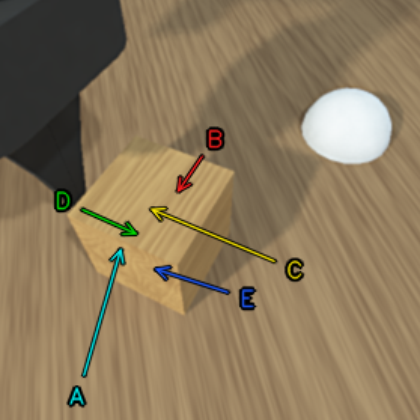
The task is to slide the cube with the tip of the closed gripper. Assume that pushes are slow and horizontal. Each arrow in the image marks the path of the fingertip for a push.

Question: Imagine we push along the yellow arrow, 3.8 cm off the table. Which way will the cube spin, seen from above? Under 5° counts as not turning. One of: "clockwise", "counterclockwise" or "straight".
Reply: straight
